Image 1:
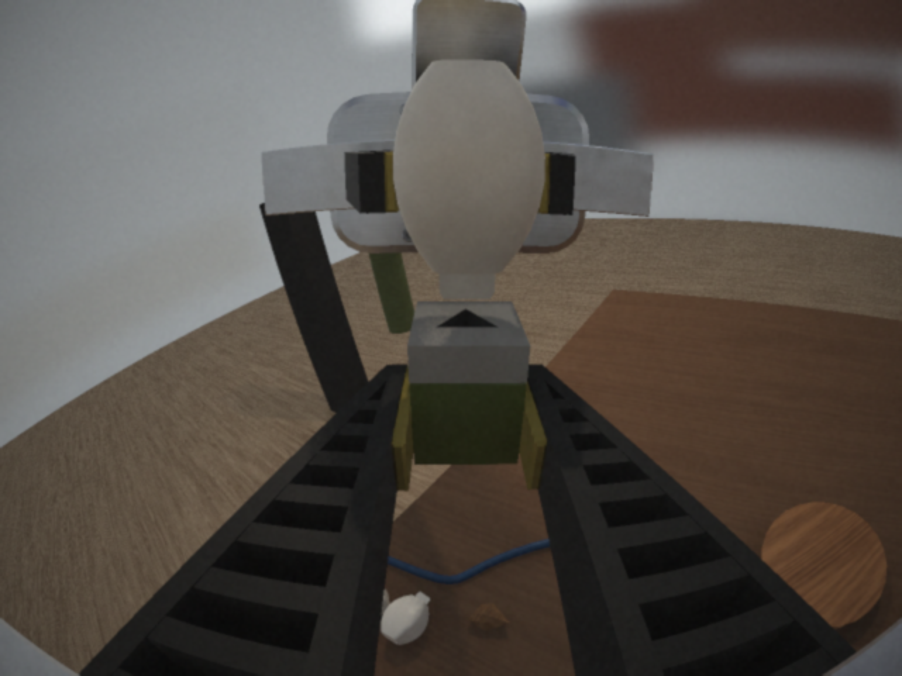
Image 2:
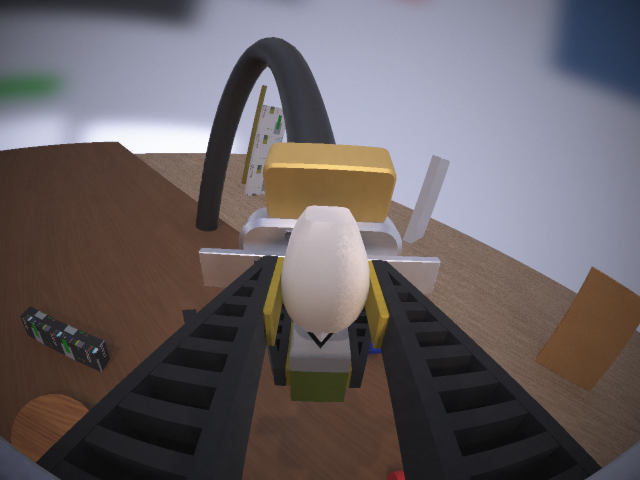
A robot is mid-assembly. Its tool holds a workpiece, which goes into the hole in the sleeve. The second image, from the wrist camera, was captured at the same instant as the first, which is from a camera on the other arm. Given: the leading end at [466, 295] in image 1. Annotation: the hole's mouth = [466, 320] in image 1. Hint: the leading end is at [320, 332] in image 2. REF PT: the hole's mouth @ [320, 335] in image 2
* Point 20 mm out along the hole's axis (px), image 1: [468, 203]
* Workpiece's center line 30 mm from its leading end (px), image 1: [467, 119]
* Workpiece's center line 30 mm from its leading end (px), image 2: [326, 245]
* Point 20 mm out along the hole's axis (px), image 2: [323, 284]
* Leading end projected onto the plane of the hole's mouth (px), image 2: [320, 341]
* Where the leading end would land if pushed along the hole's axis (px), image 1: [466, 315]

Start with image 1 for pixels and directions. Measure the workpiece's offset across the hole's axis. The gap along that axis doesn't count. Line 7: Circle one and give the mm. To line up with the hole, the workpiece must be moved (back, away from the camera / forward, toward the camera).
Forward, toward the camera, 2.5 mm

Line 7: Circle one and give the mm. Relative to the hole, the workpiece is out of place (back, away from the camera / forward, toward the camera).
Back, away from the camera, 2.5 mm

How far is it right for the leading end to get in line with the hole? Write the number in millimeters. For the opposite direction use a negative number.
0.1
